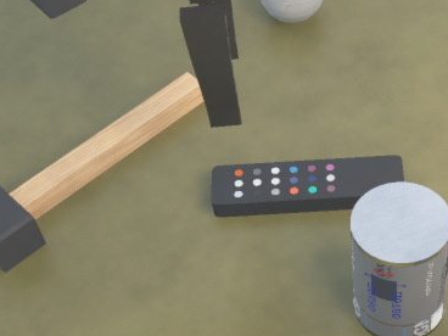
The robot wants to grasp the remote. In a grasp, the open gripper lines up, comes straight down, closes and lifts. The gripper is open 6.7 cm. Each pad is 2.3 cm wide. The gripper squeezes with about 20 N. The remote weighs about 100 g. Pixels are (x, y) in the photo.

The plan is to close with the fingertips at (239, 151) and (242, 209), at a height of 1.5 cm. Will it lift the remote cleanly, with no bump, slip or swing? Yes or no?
Yes
